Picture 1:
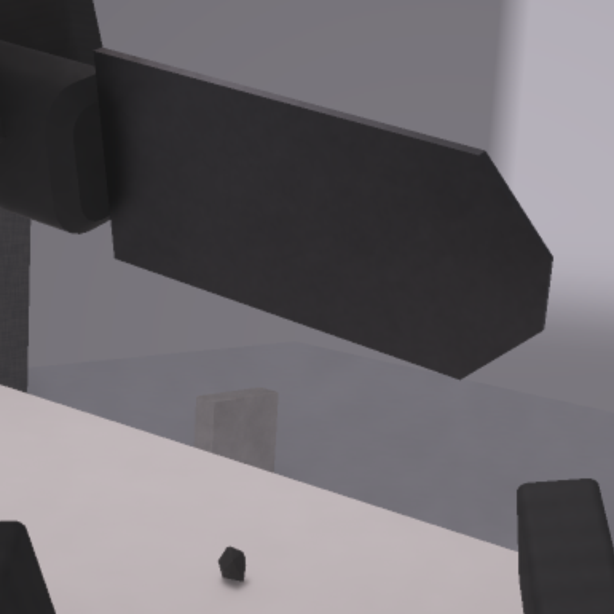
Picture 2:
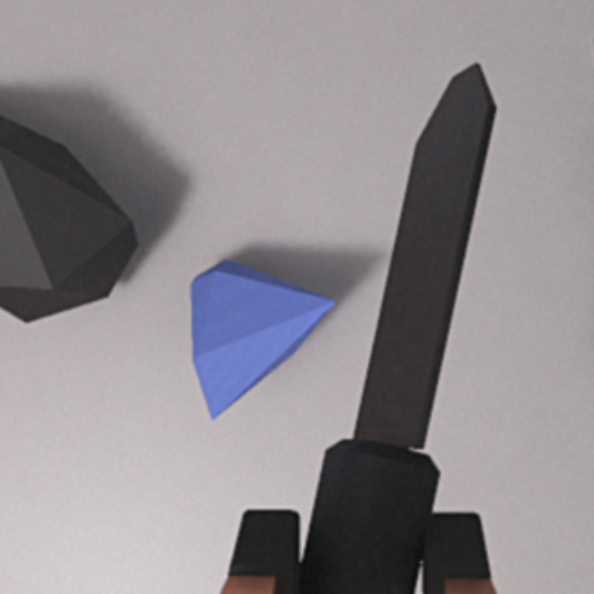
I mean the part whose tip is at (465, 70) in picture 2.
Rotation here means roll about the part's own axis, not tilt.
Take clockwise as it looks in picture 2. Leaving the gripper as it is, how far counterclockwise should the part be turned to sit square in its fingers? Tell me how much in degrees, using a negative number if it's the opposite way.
+21

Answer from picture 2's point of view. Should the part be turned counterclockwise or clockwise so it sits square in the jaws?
Counterclockwise

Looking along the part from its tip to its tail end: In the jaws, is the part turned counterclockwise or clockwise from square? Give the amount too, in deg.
Counterclockwise, 21°

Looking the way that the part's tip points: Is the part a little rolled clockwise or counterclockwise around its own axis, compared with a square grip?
Clockwise
